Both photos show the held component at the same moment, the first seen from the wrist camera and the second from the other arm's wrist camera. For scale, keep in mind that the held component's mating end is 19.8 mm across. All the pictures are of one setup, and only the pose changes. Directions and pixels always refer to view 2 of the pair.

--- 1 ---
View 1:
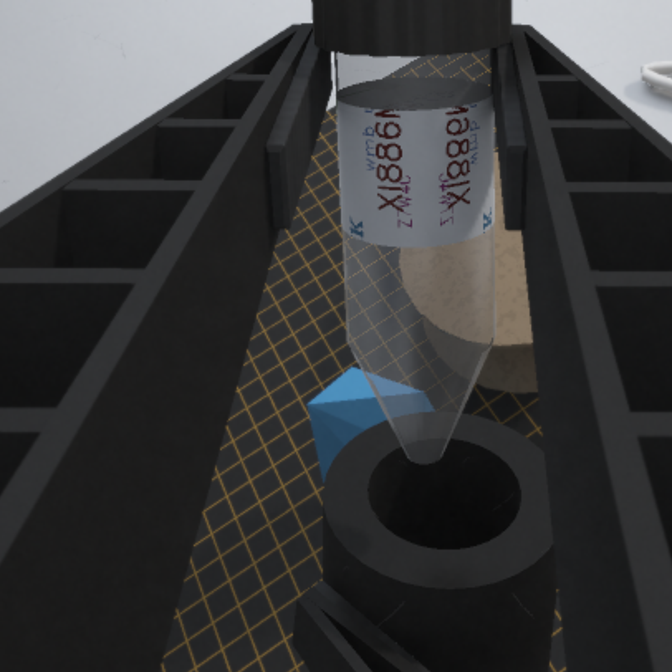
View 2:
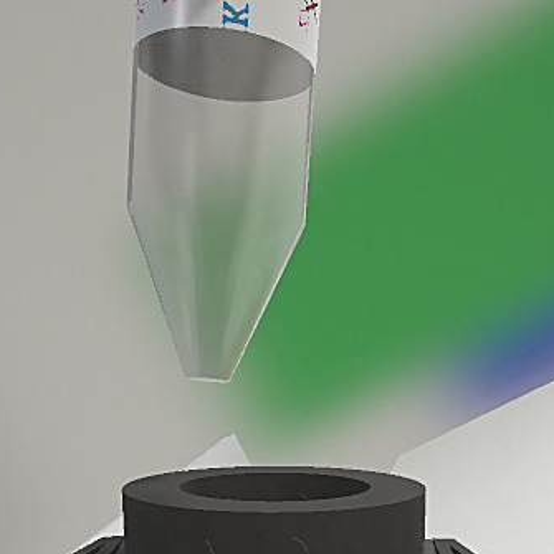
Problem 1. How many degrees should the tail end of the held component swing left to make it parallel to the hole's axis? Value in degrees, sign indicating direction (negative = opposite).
4
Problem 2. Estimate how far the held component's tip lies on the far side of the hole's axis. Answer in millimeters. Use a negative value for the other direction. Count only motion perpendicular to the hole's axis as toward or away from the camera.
-1.1
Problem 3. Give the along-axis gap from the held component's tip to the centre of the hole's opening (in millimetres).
12.3 mm

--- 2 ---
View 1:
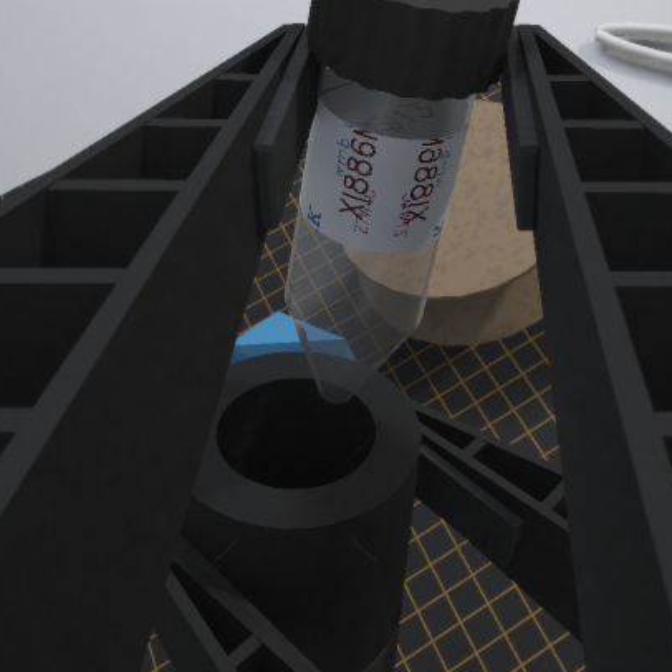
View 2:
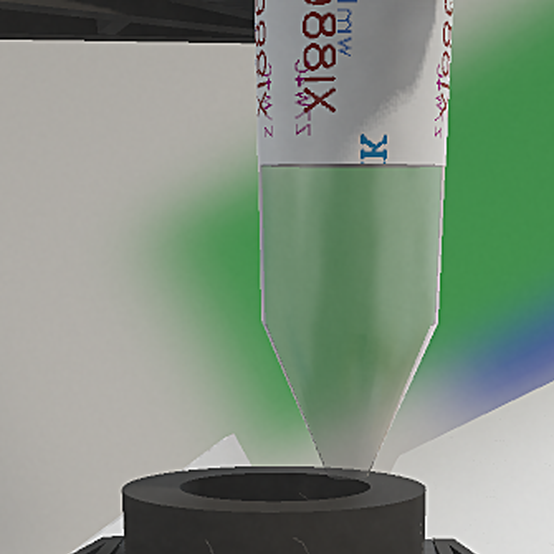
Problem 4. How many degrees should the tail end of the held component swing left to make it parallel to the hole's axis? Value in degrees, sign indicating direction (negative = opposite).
0
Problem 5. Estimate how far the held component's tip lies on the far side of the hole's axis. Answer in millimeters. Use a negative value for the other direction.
0.6
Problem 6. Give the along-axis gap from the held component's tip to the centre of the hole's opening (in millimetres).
1.3 mm
